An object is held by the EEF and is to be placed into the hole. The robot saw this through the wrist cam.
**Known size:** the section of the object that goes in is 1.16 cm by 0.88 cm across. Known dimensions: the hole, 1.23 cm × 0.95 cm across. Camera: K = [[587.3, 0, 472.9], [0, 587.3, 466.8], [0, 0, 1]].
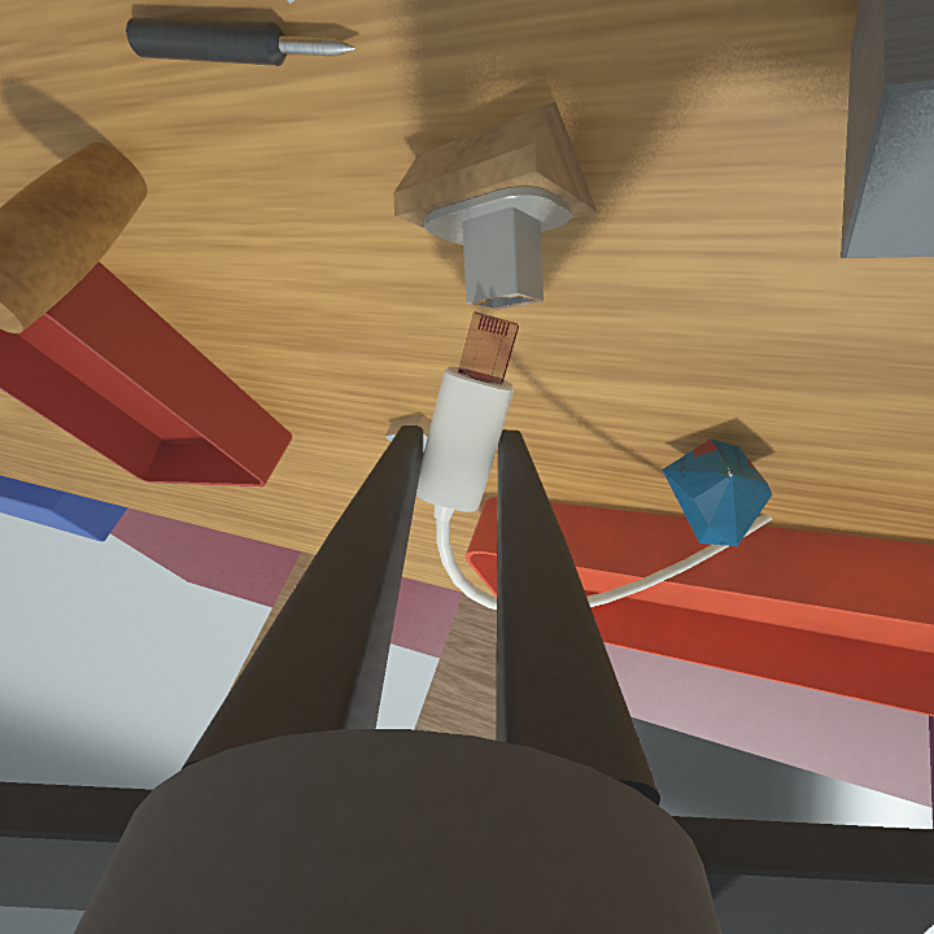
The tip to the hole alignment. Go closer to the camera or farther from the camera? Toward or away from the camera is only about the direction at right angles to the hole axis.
farther

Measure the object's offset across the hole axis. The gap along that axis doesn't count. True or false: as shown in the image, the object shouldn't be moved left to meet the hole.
True

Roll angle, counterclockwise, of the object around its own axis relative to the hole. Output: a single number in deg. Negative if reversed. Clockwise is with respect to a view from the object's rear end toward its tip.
-34

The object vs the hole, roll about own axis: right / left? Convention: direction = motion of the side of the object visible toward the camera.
right

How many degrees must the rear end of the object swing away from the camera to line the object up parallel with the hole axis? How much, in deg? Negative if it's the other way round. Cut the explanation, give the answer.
-14

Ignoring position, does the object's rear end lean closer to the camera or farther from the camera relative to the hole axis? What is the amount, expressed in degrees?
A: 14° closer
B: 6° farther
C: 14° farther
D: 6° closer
C
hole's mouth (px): (505, 302)
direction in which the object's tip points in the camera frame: [0.26, -0.91, -0.32]
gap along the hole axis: 0.46 cm
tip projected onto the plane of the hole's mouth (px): (495, 299)
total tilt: 23°
